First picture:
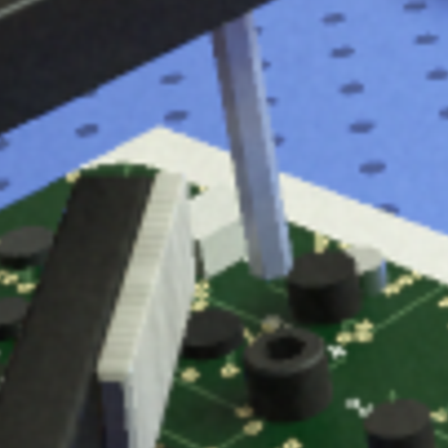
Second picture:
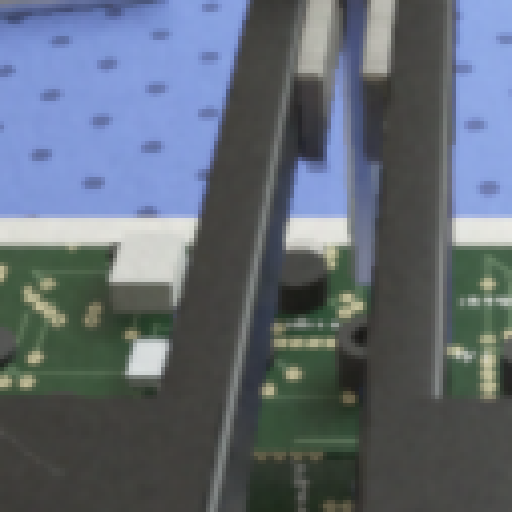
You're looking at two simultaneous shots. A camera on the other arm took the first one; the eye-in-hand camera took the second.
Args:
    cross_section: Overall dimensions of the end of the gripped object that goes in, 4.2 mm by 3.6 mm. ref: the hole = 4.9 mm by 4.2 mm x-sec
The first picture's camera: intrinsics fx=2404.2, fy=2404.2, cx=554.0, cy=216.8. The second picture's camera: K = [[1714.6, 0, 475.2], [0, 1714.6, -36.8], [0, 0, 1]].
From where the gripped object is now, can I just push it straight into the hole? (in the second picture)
Yes. It's lined up and straight, so slide it straight in.
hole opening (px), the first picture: (283, 348)
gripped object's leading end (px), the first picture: (272, 271)
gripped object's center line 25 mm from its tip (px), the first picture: (233, 35)
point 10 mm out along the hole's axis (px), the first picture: (268, 260)
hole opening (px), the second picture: (368, 335)
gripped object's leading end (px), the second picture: (367, 276)
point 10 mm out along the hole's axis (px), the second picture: (366, 269)
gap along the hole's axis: 9 mm
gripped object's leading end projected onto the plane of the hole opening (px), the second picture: (369, 334)
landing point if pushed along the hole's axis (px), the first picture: (285, 347)
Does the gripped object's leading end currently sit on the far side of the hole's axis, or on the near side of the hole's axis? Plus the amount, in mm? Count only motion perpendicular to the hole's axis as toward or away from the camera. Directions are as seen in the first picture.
0 mm
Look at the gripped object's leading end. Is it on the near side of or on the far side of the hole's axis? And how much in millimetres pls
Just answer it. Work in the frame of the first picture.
0 mm
